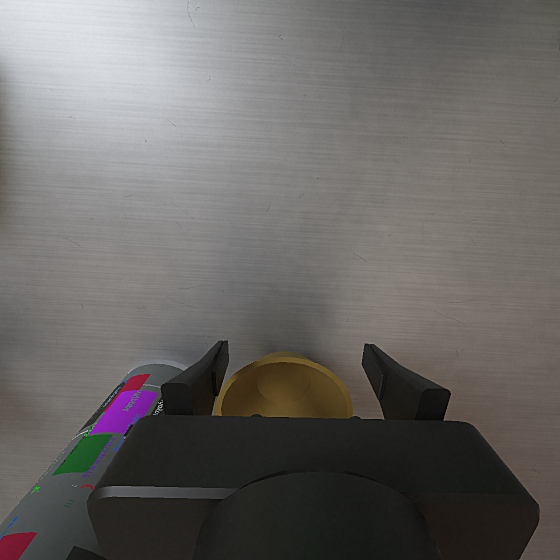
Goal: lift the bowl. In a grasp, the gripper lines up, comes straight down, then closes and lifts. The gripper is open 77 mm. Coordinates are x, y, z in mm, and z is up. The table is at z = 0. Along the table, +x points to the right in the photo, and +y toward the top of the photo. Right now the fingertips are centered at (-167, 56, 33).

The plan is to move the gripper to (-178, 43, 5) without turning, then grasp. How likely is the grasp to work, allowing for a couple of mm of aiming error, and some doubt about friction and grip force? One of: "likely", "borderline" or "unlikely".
borderline

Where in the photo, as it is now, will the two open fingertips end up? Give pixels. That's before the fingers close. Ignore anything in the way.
(222, 343) and (333, 345)

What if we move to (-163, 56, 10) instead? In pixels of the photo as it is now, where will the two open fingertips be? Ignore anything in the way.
(241, 330) and (358, 332)

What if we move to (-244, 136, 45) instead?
(35, 208) and (212, 212)

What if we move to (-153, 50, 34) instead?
(254, 361) and (387, 364)
